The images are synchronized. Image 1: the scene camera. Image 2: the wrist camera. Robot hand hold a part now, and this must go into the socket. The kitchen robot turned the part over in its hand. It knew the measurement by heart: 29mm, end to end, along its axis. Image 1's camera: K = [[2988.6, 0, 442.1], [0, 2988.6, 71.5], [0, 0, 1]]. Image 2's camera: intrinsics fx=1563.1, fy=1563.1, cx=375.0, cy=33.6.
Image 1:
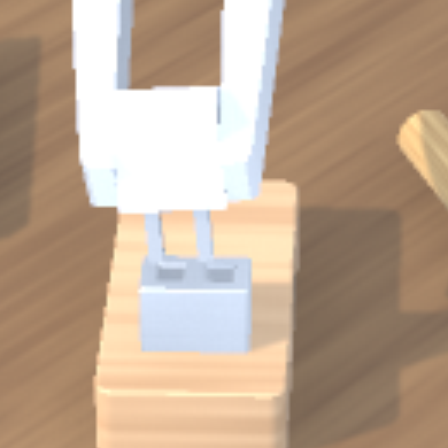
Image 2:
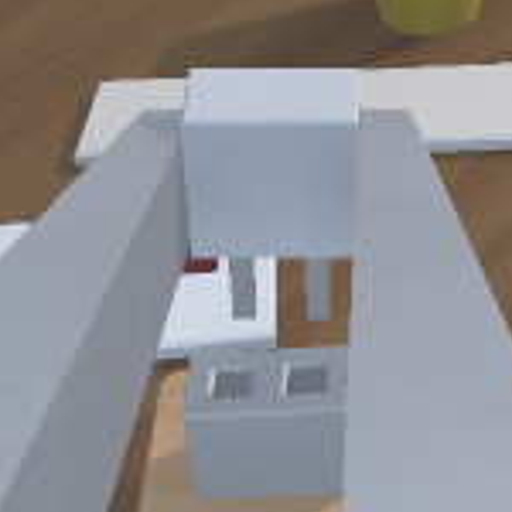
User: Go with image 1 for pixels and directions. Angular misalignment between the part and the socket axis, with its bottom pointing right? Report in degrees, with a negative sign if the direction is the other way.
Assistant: 4
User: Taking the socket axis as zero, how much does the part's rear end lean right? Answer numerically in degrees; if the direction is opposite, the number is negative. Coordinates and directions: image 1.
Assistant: -4
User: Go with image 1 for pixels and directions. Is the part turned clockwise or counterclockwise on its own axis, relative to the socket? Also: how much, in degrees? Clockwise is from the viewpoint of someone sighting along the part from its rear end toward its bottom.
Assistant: 0 deg
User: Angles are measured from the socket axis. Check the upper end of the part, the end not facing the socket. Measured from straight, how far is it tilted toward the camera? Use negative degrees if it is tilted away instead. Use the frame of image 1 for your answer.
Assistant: -3°
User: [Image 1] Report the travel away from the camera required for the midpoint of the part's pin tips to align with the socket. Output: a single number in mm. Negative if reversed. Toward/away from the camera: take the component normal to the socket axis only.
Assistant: 4.0
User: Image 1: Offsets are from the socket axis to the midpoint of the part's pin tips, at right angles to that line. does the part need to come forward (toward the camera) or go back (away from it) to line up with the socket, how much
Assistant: back, 4.0 mm
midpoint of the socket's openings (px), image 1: (195, 272)
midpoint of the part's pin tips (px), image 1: (181, 258)
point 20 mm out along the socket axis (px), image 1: (194, 171)
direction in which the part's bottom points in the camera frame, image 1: [0.05, 0.87, 0.49]
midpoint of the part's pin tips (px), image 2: (281, 311)
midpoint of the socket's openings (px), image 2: (268, 379)
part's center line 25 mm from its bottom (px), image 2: (273, 129)
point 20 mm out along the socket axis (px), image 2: (245, 234)
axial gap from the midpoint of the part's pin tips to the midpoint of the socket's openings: 5.8 mm
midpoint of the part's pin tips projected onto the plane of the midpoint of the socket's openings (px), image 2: (287, 351)
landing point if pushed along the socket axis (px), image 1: (182, 287)
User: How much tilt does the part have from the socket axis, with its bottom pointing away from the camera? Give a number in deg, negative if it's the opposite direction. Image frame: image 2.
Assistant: 4
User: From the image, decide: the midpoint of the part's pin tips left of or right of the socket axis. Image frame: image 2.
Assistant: right
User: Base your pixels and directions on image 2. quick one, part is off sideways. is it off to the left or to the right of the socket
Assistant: to the right
